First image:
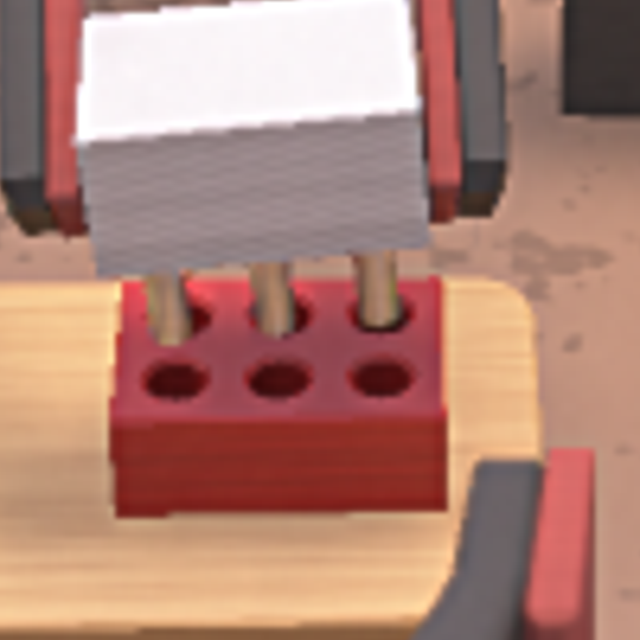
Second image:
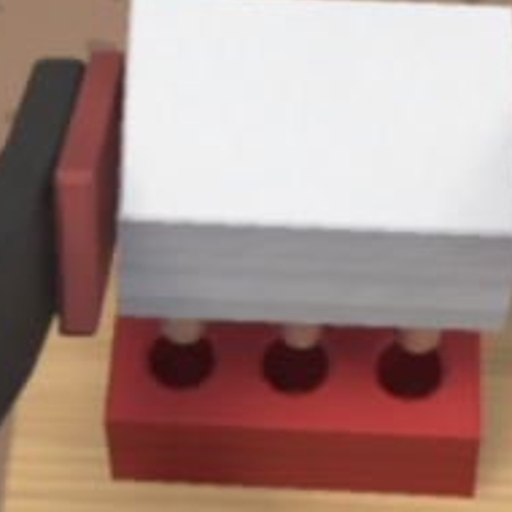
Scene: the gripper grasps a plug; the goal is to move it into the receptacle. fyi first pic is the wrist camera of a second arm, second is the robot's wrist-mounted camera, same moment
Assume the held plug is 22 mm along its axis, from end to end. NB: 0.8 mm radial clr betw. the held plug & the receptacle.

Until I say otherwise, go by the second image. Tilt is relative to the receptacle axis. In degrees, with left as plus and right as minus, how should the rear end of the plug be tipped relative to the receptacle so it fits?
+4°
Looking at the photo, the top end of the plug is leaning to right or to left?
right
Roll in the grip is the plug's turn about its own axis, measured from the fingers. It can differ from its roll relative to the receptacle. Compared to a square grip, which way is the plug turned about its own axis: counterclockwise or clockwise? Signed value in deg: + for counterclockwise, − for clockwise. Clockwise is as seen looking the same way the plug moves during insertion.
0
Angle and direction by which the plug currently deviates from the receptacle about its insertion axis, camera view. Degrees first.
3° counterclockwise
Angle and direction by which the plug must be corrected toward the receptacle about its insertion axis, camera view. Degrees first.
3° clockwise
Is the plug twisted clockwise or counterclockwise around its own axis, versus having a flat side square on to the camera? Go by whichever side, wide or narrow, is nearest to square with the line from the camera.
counterclockwise
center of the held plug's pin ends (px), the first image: (275, 292)
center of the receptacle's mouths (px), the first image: (280, 344)
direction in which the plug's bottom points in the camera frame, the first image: [0.04, 0.82, 0.57]
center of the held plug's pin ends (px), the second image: (300, 274)
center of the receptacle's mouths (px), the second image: (298, 309)
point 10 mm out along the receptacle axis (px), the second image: (297, 237)
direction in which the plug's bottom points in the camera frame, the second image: [-0.06, 0.62, 0.78]
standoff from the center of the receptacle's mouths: 5.1 mm
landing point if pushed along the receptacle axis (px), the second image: (301, 311)
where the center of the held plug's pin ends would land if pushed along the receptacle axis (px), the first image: (277, 344)
